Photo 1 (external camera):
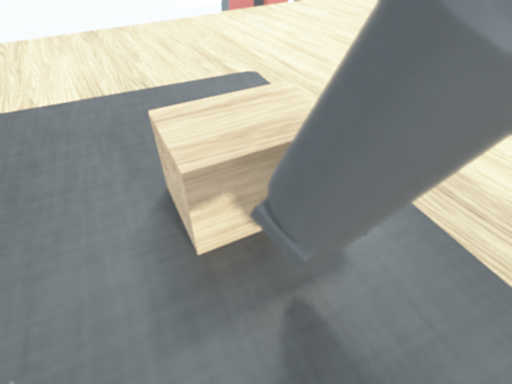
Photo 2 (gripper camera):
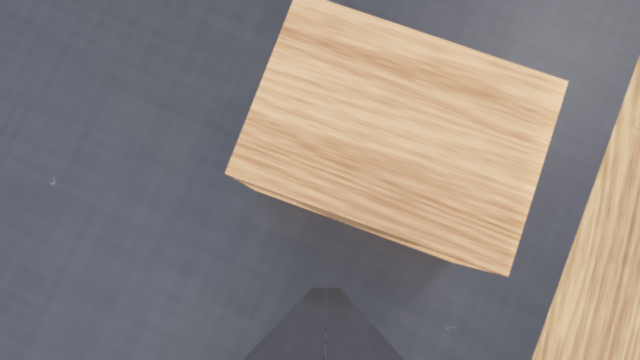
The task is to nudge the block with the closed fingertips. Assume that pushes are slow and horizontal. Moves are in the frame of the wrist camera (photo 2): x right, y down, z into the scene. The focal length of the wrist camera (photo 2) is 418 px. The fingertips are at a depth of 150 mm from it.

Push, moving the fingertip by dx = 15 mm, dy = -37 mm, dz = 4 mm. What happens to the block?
It slides along with almost no turn.
